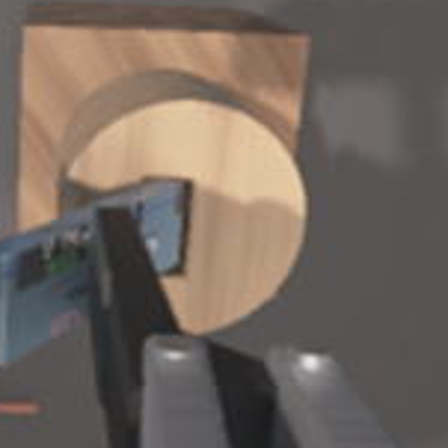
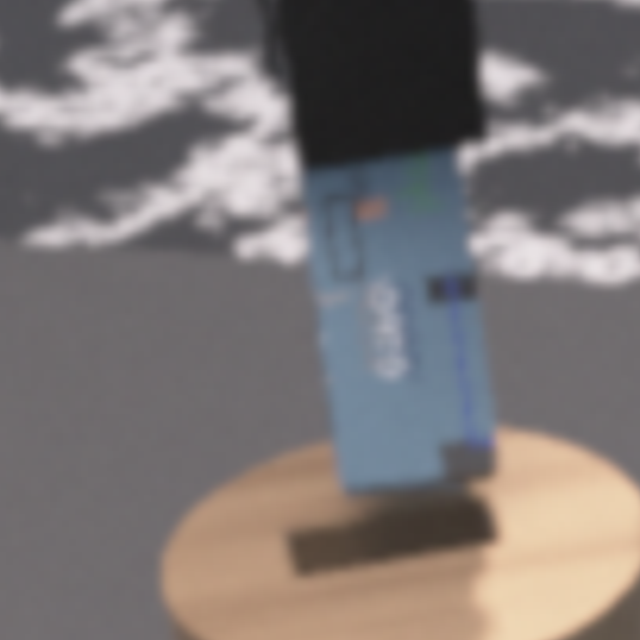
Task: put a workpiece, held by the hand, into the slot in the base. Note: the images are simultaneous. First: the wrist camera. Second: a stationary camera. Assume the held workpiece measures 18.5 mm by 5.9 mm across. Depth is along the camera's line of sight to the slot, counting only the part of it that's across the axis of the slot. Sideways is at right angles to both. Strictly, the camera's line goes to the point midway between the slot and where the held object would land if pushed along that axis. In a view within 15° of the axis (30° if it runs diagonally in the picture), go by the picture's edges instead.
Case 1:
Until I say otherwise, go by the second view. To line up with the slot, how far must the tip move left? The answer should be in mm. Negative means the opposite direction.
4.1
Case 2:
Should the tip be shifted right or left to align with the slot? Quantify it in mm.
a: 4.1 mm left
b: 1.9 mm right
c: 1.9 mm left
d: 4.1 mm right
a
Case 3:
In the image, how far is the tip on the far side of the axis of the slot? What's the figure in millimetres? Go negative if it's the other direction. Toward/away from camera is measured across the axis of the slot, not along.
0.3
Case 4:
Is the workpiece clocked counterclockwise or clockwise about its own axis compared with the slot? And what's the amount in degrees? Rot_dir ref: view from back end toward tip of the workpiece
0°
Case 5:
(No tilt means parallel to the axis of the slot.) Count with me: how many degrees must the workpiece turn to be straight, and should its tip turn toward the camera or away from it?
33 degrees, away from the camera.
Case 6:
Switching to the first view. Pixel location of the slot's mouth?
x=165, y=228
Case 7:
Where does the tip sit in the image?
x=170, y=219
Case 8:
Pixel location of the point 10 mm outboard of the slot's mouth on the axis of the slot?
x=171, y=244
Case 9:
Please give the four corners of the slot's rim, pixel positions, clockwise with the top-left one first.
x=144, y=178, x=194, y=180, x=185, y=277, x=137, y=275
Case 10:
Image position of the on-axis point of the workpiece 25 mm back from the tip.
x=116, y=246
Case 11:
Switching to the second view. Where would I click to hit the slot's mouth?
x=390, y=534
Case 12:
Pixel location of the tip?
x=420, y=488
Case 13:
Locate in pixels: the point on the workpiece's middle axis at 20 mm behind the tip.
x=398, y=316
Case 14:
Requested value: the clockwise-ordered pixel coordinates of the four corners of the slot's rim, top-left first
x=283, y=528, x=482, y=494, x=499, y=541, x=296, y=575
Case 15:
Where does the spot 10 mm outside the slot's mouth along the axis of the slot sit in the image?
x=380, y=459
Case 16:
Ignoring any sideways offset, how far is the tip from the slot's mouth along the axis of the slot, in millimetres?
5.5 mm
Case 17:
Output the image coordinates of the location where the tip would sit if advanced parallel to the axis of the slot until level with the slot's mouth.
x=425, y=529
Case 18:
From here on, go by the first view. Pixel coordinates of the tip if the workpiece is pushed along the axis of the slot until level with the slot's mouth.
x=166, y=212
